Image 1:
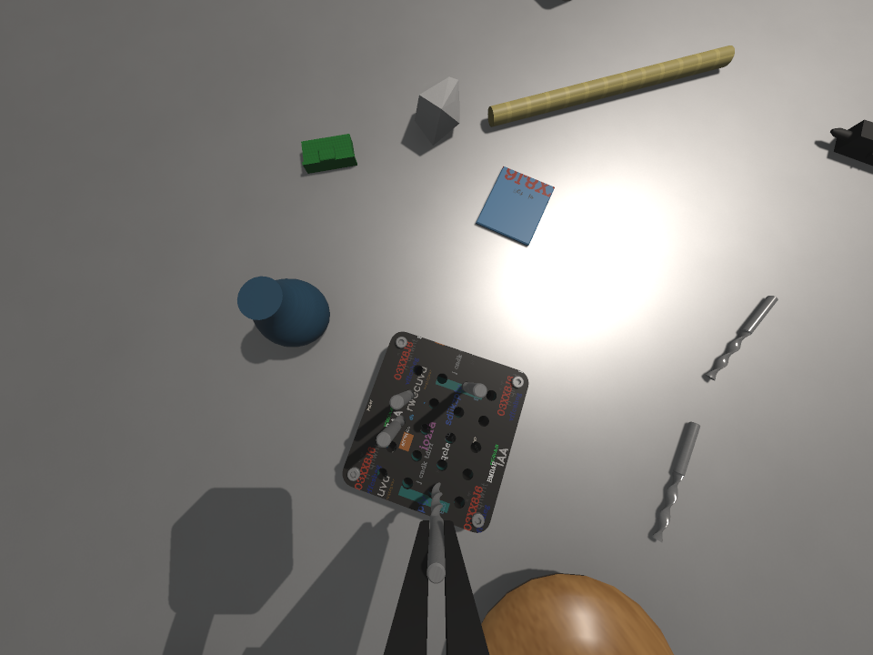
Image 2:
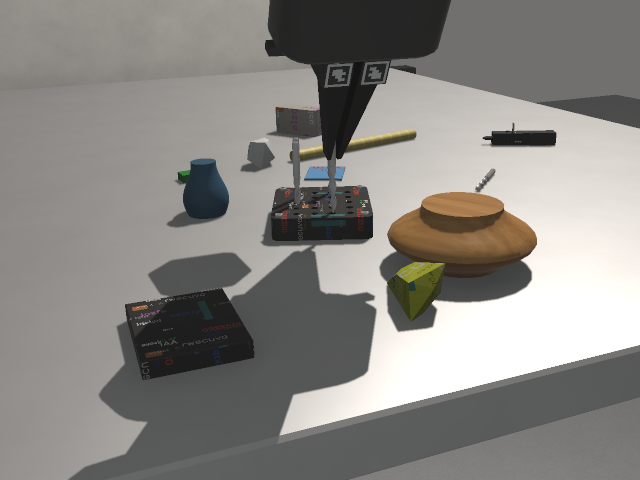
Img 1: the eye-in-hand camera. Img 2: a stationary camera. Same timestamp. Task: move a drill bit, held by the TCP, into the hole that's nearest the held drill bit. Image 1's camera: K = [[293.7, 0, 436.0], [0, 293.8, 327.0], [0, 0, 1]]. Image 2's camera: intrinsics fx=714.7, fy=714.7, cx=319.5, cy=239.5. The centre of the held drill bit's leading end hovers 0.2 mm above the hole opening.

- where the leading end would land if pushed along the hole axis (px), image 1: (437, 487)
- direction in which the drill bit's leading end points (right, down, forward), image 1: [0.01, 0.17, 0.99]
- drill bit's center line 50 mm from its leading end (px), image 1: (436, 554)
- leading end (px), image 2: (333, 211)
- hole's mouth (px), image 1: (433, 492)

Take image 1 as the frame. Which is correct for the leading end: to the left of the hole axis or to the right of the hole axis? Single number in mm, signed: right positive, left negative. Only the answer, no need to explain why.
1.6

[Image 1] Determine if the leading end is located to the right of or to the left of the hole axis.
right
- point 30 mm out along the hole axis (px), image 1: (432, 526)
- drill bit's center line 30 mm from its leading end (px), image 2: (332, 168)
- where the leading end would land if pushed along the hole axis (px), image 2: (333, 211)
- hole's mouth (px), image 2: (332, 213)
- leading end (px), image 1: (437, 487)

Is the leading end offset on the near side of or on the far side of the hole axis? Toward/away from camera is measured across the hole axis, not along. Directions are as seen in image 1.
near side
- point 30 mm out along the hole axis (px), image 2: (331, 169)

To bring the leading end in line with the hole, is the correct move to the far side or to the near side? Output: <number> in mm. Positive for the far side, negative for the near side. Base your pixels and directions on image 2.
-2.8

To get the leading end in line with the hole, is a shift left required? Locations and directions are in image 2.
yes

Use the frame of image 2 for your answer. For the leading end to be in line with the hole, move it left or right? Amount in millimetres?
left, 0.7 mm
